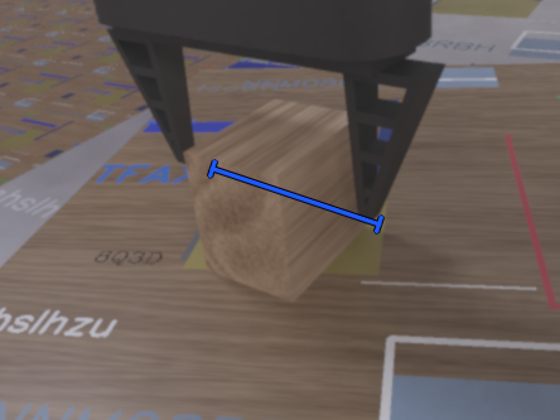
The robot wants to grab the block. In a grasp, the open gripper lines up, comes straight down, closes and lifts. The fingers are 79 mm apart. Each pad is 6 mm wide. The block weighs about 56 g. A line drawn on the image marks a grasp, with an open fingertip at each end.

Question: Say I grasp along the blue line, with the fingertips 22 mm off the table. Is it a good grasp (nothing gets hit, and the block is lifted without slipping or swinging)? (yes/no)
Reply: yes
